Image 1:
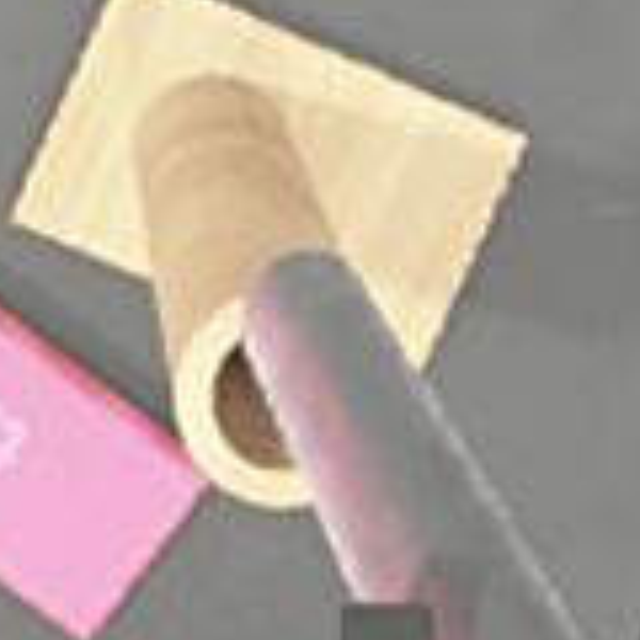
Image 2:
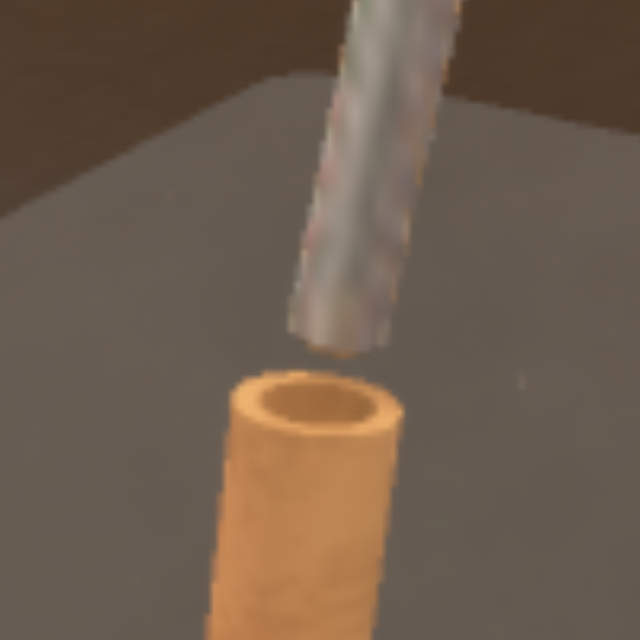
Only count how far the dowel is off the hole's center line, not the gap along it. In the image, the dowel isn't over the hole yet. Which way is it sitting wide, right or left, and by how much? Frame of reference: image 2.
Right, 1 mm

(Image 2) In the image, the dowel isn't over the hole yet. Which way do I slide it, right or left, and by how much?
Left, 1 mm

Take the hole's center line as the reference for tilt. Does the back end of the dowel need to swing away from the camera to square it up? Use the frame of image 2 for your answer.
Yes

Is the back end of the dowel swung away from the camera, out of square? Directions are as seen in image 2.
No

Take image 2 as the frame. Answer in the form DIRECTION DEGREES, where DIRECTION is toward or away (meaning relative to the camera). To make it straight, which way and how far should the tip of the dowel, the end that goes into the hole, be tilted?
toward 2

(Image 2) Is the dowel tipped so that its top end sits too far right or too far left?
right

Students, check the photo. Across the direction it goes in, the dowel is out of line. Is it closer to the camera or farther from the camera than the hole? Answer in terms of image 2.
Farther
